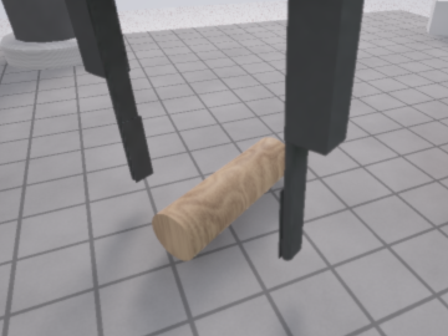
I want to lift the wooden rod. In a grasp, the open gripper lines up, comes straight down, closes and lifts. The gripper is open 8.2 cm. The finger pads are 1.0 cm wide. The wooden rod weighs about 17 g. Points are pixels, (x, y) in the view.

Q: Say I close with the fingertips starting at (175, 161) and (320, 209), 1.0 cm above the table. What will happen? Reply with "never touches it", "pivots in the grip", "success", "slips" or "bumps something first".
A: success
